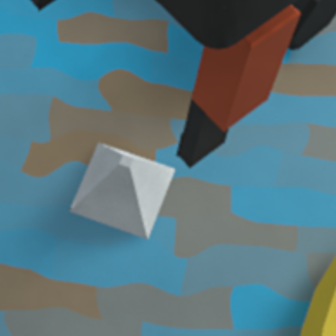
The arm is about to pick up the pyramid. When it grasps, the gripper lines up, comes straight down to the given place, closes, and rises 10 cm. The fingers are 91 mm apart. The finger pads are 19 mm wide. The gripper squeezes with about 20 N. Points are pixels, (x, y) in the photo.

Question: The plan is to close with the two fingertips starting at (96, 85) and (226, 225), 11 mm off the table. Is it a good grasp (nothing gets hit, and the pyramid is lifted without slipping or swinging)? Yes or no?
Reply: No
